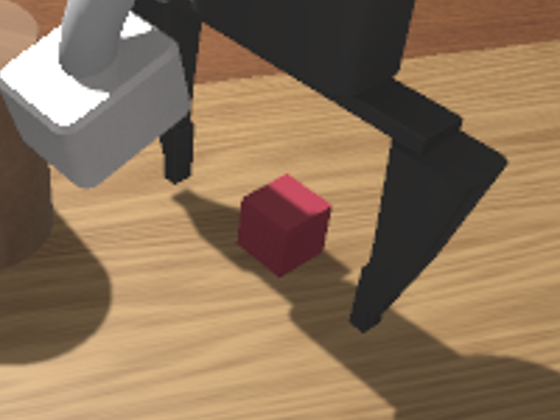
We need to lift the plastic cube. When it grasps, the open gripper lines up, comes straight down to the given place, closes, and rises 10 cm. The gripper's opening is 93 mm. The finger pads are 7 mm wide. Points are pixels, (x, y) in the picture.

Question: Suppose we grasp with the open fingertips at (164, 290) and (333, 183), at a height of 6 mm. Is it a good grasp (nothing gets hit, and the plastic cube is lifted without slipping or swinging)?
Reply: Yes
